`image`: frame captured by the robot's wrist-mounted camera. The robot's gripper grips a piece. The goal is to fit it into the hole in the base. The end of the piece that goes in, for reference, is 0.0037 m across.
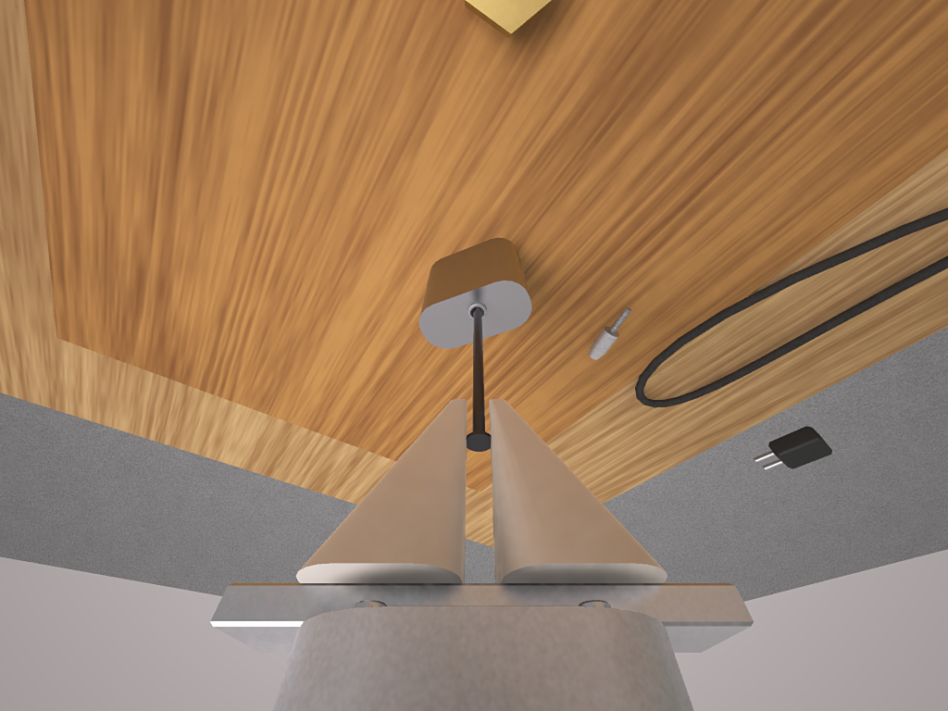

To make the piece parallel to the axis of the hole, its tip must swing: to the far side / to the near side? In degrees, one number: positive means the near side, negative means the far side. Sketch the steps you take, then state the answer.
If it were straight, the piece would be seen about 32° from end-on
It's seen about 31° from end-on
Its back end leans 32 - 31 = 1° to the near side, so its tip points to the far side
Answer: +1

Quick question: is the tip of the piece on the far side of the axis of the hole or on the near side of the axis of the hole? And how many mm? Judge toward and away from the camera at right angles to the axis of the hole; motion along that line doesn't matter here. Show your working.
Tip at (477, 307), hole at (477, 312)
Gap along the axis ≈ 0.2 mm
Pushed straight in, it lands at (477, 307)
Its miss has a component of 5.5 px to the near side
Scale that way ≈ 1.92 px/mm
Offset = 5.5 / 1.92 = 2.9 mm
Answer: Near side, 2.9 mm

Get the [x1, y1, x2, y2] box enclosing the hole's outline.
[470, 306, 484, 318]

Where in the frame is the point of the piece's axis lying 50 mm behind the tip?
(478, 386)

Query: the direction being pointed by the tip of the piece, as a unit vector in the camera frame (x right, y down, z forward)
[0.00, -0.63, 0.78]
